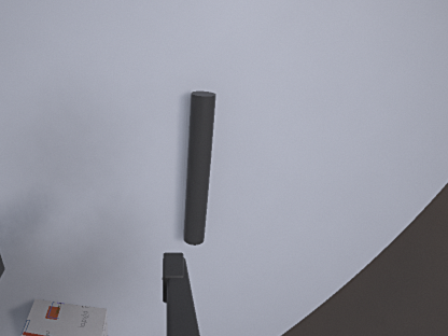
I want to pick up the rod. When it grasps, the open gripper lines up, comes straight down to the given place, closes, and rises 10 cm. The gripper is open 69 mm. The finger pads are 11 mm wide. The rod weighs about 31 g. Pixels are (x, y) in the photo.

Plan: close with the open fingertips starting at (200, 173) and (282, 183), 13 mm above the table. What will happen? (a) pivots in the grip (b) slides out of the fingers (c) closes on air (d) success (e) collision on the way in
e
